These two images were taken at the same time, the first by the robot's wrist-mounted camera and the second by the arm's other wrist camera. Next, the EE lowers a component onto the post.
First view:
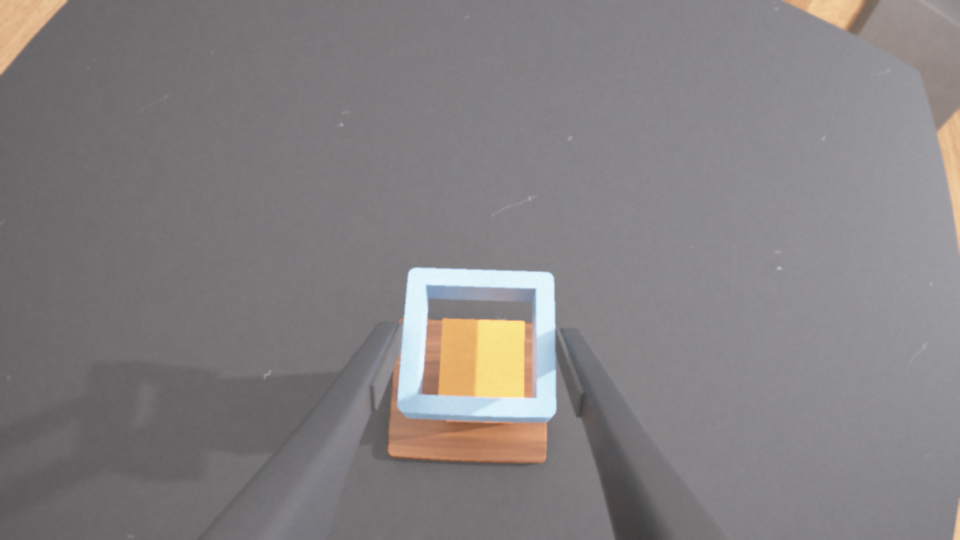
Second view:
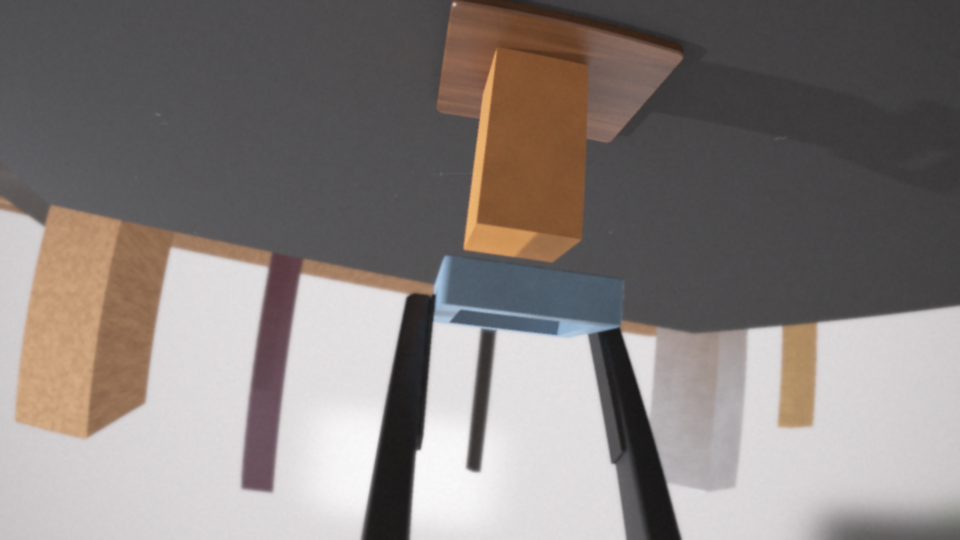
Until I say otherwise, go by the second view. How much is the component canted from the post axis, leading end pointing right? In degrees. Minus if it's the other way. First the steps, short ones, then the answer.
Leading end at (519, 282)
10 mm back along its center line: (515, 321)
If it were straight, that would be at (515, 321)
The difference has a component of 0.1 px right
At about 3.97 px/mm, that's 0.1 / 3.97 = 0.0 mm
Its rear end leans asin(0.0 / 10) = 0° that way
So: 0
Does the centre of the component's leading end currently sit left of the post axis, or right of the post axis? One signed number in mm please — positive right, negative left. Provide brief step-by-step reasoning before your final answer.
Leading end at (519, 282), post at (518, 244)
Gap along the axis ≈ 9.9 mm
Pushed straight on, it lands at (523, 245)
Its miss has a component of 4.6 px right
Scale that way ≈ 3.86 px/mm
Offset = 4.6 / 3.86 = 1.2 mm
So: 1.2
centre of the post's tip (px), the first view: (482, 359)
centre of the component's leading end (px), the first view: (478, 350)
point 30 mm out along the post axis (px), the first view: (484, 329)
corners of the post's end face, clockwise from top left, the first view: (442, 318), (524, 321), (523, 401), (438, 398)
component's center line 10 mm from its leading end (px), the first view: (478, 340)
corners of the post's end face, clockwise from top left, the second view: (476, 223), (581, 239), (552, 262), (463, 249)
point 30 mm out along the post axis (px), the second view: (506, 361)
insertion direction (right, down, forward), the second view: [0.11, -0.97, 0.21]
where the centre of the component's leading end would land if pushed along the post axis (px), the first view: (478, 359)
